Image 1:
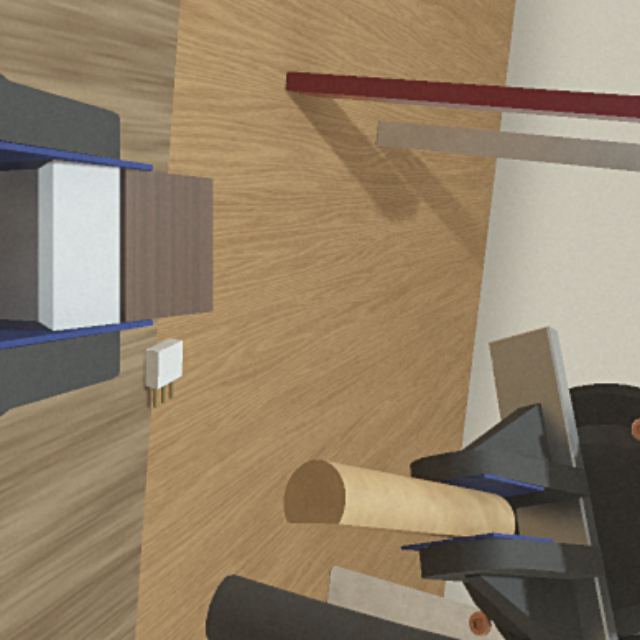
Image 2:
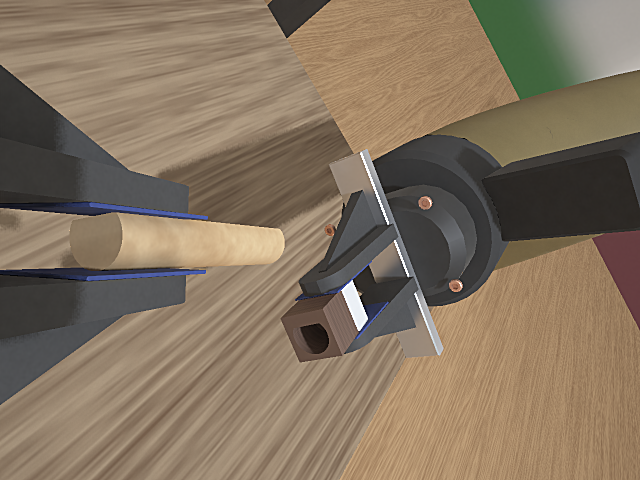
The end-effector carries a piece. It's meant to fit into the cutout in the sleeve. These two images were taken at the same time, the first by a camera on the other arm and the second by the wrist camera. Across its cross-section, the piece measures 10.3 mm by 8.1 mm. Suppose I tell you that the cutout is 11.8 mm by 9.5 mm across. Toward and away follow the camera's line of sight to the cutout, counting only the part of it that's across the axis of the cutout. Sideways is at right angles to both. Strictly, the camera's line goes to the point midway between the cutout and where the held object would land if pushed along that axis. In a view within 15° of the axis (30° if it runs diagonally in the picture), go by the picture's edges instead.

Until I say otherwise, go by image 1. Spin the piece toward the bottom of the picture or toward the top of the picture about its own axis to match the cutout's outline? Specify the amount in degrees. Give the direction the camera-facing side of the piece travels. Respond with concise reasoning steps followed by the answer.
Across its tip, its midline runs from (311, 532) to (315, 468)
Matched to the cutout, that would run from (308, 531) to (319, 468)
So it's rolled about 9° toward the top of the picture
Answer: down, 9°
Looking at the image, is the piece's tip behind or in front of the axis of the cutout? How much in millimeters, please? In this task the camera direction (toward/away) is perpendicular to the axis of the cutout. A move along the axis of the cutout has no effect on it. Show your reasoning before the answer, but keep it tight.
Image 1: tip at (313, 499), cutout at (161, 245)
Image 2: tip at (265, 243), cutout at (310, 336)
Let g be the gap along the axis, d the offset away from image 1's camera, and s the offset downward in image 1
s ≈ 35.3 mm
In image 1 it looks 19.6 mm out along the axis: 0.66 g - 0.73 d + 0.2 s = 19.6
In image 2 it looks -9.5 mm out along the axis: 0.64 g + 0.53 d - 0.56 s = -9.5
Solving: g = 17.3 mm, d = -1.5 mm
Answer: in front, 1.5 mm
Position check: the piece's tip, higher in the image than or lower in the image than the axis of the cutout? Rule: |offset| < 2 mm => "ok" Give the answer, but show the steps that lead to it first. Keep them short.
Tip at (313, 499), cutout at (161, 245)
Gap along the axis ≈ 17.3 mm
Pushed straight in, it lands at (236, 542)
Its miss has a component of 306.4 px toward the bottom of the picture
Scale that way ≈ 8.67 px/mm
Offset = 306.4 / 8.67 = 35.3 mm
Answer: lower
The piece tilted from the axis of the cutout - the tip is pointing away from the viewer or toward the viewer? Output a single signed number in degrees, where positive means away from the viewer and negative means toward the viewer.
4
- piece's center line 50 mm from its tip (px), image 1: (483, 522)
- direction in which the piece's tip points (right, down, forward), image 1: [-0.57, -0.32, -0.76]
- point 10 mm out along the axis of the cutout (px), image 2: (295, 354)
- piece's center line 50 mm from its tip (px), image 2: (106, 236)
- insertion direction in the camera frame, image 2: [0.41, -0.32, 0.85]
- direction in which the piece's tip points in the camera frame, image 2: [0.38, 0.03, 0.93]
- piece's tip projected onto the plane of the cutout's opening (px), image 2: (297, 222)
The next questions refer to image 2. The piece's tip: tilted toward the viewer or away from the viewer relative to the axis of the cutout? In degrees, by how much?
away, 16°
